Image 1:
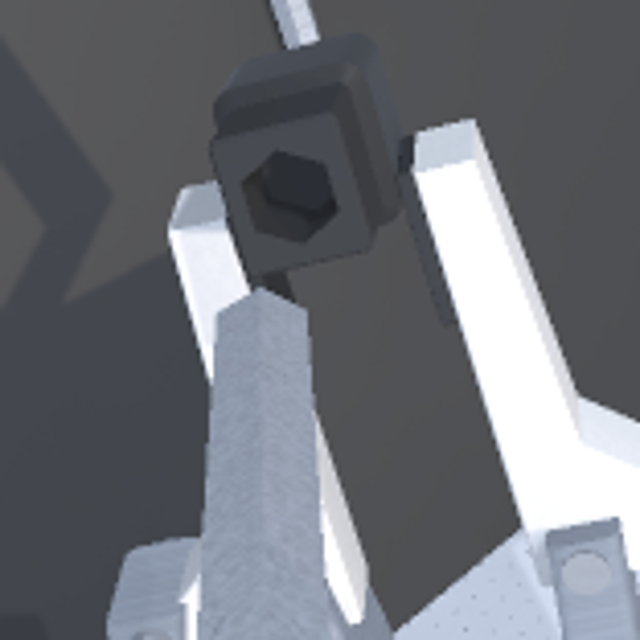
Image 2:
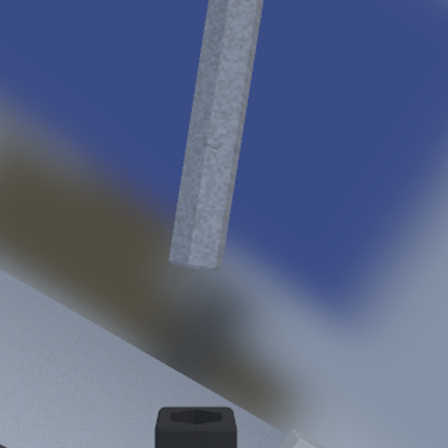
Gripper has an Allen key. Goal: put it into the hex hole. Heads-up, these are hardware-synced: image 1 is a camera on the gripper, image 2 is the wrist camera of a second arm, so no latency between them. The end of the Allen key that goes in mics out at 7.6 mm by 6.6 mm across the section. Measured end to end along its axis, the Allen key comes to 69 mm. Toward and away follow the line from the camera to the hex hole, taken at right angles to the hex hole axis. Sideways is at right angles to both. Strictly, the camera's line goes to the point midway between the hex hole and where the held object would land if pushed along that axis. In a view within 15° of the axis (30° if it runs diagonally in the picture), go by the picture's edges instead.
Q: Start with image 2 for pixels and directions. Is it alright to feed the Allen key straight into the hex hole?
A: Not yet. Tilt the Allen key's back end 9° left, pivoting on its leading end. Turn it 15° counterclockwise, as seen from its back end. Move the Allen key 4 mm farther from the camera. Then guide it straight in.
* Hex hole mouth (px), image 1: [289, 197]
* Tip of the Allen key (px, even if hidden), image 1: [262, 334]
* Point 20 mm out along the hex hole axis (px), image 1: [253, 281]
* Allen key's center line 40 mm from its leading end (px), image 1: [263, 584]
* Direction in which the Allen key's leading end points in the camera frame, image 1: [0.00, -0.18, 0.98]
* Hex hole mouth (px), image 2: [195, 416]
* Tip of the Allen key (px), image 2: [194, 267]
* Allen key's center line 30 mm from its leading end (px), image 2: [228, 48]
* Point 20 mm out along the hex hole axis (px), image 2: [195, 277]
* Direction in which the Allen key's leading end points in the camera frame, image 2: [-0.15, 0.99, 0.04]
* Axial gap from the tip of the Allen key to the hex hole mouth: 22 mm
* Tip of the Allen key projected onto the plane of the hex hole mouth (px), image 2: [194, 423]
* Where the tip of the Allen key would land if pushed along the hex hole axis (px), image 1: [299, 238]
